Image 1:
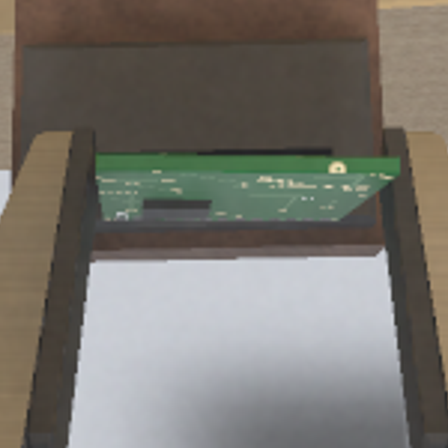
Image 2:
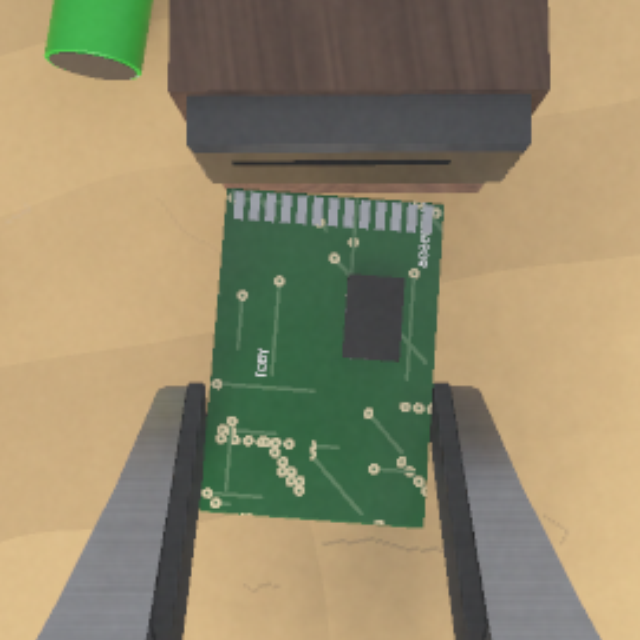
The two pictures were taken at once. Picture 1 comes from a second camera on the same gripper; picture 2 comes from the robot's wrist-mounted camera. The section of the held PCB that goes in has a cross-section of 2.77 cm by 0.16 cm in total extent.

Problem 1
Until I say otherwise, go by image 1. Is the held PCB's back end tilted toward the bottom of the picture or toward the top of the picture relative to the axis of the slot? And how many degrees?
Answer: 0°

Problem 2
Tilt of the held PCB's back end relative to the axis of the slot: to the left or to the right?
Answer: right

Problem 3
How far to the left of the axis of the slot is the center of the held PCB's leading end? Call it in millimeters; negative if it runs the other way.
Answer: -0.8

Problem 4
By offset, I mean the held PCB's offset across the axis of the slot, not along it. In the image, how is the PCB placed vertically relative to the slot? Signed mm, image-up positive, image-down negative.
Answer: -6.9 mm

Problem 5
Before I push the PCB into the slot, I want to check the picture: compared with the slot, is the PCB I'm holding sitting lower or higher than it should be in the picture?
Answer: lower

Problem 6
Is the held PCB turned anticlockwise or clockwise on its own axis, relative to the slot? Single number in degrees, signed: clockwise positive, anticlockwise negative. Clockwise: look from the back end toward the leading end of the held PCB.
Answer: +1
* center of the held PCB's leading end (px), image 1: [220, 214]
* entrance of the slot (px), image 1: [214, 163]
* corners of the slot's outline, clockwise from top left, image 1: [96, 152], [332, 147], [333, 174], [96, 179]
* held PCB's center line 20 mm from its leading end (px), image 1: [232, 192]
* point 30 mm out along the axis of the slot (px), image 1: [210, 121]
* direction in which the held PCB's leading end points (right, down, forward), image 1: [-0.08, 0.28, 0.96]
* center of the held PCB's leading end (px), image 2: [335, 196]
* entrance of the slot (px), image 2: [340, 162]
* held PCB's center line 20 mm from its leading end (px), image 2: [323, 352]
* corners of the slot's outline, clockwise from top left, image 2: [230, 160], [451, 159], [449, 164], [233, 165]
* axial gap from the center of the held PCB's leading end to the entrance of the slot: 5.8 mm
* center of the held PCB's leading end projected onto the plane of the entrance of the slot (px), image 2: [335, 152]
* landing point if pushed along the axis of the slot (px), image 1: [221, 219]
